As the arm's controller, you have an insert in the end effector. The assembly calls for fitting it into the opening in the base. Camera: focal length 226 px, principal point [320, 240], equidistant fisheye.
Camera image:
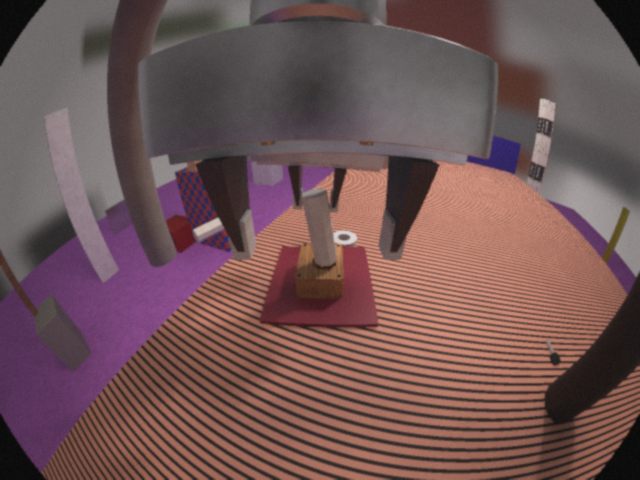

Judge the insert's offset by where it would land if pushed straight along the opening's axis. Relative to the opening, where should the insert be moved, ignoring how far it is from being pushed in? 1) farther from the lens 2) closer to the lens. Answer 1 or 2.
1
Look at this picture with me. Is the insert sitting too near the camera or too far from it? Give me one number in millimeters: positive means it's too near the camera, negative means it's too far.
+4 mm
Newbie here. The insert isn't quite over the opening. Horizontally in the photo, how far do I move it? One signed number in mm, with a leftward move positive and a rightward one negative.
+3 mm
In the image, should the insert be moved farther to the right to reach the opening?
No
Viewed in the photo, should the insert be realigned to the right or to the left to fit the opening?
Left
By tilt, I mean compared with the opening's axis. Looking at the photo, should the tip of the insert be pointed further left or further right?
It should be pointed further left.
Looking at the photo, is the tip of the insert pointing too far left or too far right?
It's pointing too far right.
